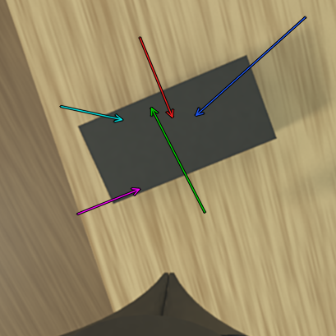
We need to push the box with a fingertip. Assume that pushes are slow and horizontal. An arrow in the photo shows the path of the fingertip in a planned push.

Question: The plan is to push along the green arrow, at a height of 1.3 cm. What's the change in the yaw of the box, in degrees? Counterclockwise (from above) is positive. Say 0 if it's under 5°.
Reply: -39

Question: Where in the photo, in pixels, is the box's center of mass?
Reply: [178, 131]

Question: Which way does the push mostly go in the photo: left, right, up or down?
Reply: up

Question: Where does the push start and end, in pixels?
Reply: From [204, 212] to [151, 108]
